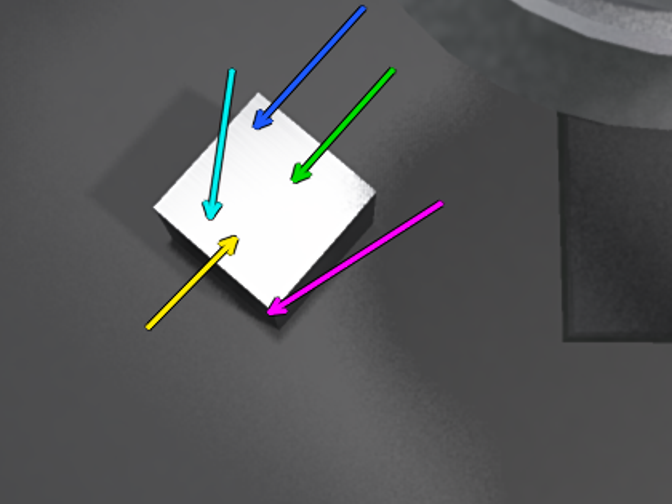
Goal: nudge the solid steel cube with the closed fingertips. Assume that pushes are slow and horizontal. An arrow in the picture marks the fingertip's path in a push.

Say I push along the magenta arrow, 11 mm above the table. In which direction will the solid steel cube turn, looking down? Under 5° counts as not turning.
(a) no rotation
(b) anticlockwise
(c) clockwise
c

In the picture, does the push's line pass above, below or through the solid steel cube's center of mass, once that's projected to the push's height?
Below it

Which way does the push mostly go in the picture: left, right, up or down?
left
